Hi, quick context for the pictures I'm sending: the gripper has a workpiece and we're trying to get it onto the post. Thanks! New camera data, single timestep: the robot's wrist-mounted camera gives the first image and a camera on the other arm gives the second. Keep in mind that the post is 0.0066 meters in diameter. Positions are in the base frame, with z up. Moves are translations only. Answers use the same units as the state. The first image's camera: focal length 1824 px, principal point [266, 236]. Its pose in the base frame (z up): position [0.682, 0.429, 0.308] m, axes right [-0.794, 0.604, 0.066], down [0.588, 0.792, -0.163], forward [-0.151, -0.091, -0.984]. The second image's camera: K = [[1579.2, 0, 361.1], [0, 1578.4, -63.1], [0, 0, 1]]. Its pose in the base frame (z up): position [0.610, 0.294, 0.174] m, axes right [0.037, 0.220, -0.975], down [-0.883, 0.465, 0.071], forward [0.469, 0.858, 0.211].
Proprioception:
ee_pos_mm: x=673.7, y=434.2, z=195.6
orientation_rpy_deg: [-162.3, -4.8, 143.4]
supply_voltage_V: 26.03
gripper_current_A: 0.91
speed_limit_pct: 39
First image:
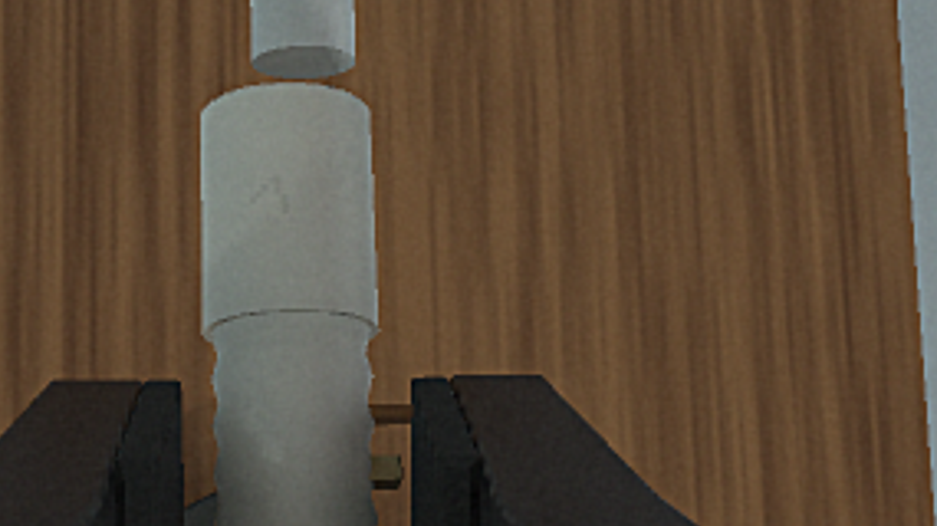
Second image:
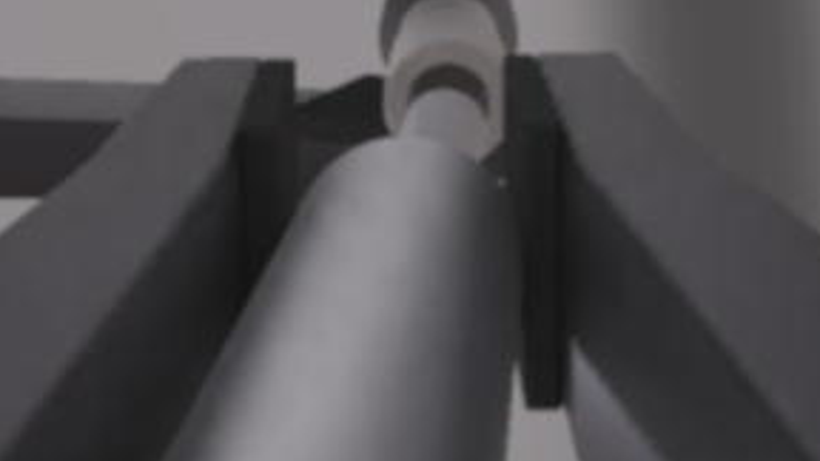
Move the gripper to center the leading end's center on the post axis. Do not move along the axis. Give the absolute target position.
x=672.7, y=434.9, z=195.7
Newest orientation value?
[-162.3, -4.8, 143.4]
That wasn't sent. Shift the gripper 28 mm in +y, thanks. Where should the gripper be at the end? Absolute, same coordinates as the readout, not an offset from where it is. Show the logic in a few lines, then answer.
Now at x=673.7, y=434.2, z=195.6
Move by x=0.0, y=28.0, z=0.0
x: 673.7 + 0.0 = 673.7
y: 434.2 + 28.0 = 462.2
z: 195.6 + 0.0 = 195.6
Final answer: x=673.7, y=462.2, z=195.6
